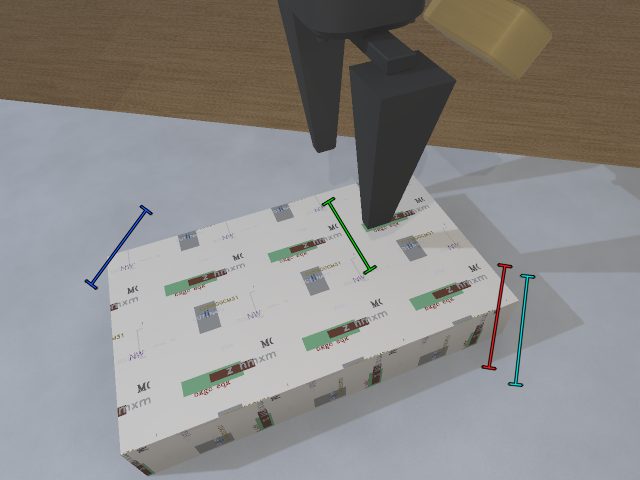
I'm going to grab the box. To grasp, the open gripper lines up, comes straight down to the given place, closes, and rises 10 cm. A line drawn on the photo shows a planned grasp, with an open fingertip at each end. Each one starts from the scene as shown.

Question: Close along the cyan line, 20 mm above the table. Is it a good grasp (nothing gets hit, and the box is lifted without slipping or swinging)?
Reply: No

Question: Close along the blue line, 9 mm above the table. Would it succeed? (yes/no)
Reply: no
